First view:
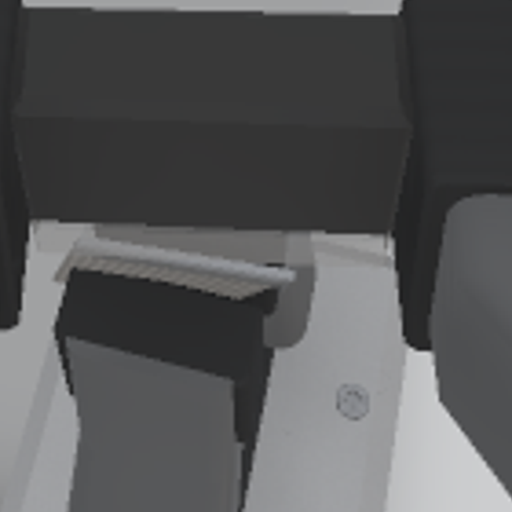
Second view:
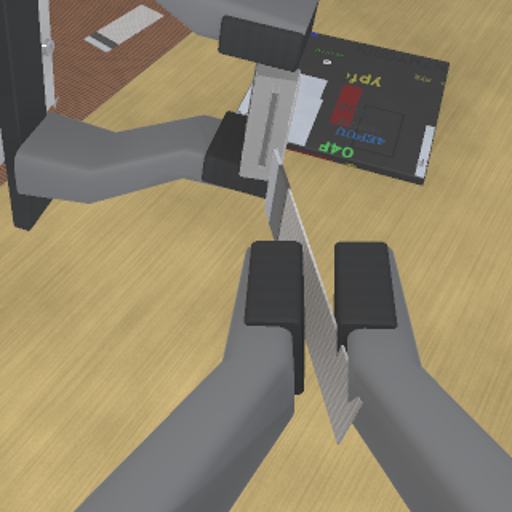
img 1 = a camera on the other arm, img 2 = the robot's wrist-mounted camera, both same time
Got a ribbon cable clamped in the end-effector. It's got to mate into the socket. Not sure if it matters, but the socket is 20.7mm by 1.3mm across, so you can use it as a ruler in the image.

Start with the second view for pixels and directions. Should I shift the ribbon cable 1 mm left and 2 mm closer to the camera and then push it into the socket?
Not yet. Swing the ribbon cable's rear end 18° left and 11° closer to the camera, pivoting on its leading end. Turn it 4° clockwise, as seen from its rear end. Then make that move, and guide it straight in.

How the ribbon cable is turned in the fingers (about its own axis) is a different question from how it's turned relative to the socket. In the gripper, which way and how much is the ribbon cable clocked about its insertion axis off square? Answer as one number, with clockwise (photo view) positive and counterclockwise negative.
10°
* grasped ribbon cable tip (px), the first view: [186, 257]
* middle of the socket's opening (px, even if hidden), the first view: [208, 207]
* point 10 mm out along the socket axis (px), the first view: [208, 258]
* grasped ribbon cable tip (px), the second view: [270, 180]
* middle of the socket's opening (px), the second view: [267, 132]
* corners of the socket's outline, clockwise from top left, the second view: [272, 93], [278, 94], [263, 167], [258, 166]
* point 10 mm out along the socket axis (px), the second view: [265, 161]
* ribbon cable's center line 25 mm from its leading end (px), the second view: [304, 285]
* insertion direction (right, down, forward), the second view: [0.10, -0.64, 0.76]
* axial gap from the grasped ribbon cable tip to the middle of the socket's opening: 13 mm
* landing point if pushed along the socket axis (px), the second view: [273, 140]
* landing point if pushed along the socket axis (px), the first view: [184, 189]
